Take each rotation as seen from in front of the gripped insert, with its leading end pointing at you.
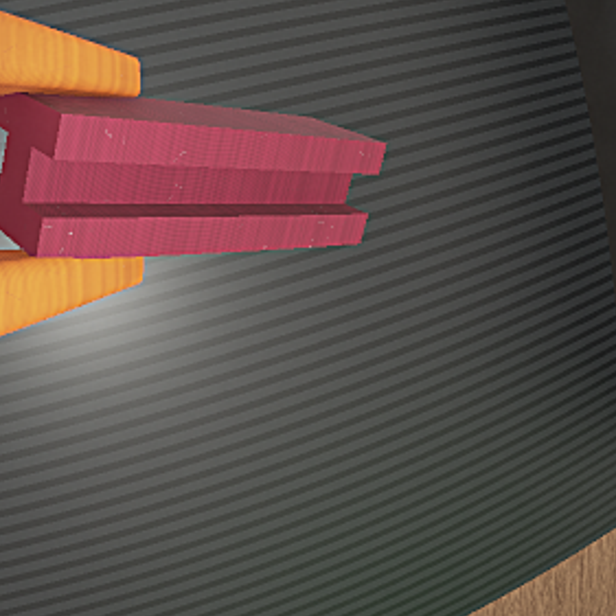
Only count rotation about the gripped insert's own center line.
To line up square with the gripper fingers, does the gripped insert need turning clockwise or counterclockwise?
Clockwise

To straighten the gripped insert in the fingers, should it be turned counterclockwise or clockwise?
Clockwise
